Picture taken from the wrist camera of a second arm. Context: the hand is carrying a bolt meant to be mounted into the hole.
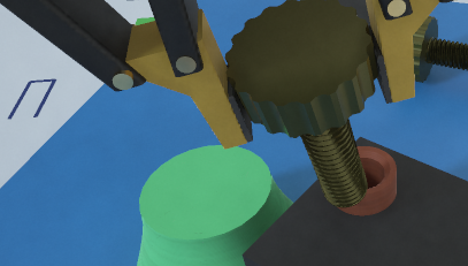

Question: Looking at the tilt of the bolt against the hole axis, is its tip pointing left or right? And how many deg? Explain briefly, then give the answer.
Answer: Tip at [346, 189]
50 mm back along its center line: [315, 98]
If it were straight, that would be at [335, 72]
The difference has a component of 21.4 px left
At about 3.46 px/mm, that's 21.4 / 3.46 = 6.2 mm
Its upper end leans asin(6.2 / 50) = 7° that way, so its tip points right
So: 7° right
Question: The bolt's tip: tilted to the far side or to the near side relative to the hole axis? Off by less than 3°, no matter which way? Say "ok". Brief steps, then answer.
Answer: If it were straight, the bolt would be seen about 44° from end-on
It's seen about 33° from end-on
Its upper end leans 44 - 33 = 11° to the near side, so its tip points to the far side
So: far side
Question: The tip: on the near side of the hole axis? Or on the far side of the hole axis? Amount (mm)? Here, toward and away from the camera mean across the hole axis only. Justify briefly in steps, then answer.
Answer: Tip at [346, 189], hole at [362, 169]
Gap along the axis ≈ 1.8 mm
Pushed straight in, it lands at [346, 192]
Its miss has a component of 22.3 px to the near side
Scale that way ≈ 1.97 px/mm
Offset = 22.3 / 1.97 = 11.3 mm
So: 11.3 mm to the near side
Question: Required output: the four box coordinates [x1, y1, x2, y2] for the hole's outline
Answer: [339, 153, 384, 185]
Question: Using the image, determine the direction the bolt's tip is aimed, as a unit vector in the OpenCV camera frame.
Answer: [0.13, 0.56, 0.82]
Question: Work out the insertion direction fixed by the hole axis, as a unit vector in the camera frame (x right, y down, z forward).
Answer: [0.03, 0.73, 0.68]
